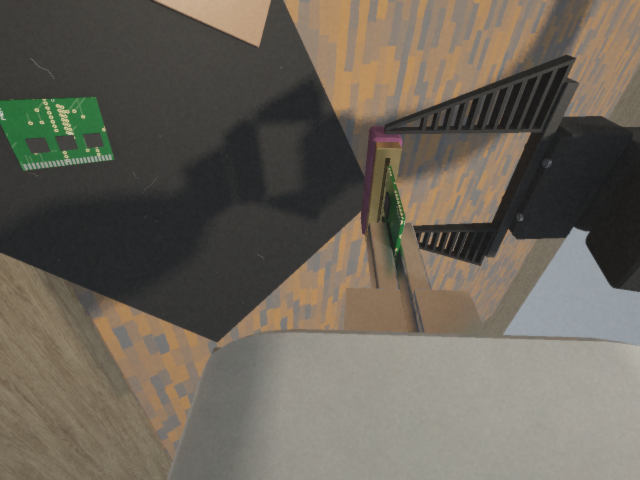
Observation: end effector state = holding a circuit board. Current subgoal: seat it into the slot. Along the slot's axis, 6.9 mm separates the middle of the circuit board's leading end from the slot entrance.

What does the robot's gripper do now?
It's lined up and straight, so push it straight in.
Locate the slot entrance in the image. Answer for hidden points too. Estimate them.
(381, 201)
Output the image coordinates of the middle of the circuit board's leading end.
(383, 208)
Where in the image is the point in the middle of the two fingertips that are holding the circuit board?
(388, 233)
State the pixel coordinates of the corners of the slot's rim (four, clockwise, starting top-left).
(385, 158), (390, 158), (378, 236), (374, 236)
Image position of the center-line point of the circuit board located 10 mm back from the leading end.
(385, 220)
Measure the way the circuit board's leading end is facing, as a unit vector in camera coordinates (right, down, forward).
[0.03, -0.65, 0.76]
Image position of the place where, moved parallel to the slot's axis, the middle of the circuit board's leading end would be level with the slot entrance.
(381, 201)
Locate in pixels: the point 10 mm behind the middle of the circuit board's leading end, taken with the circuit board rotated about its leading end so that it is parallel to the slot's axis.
(385, 220)
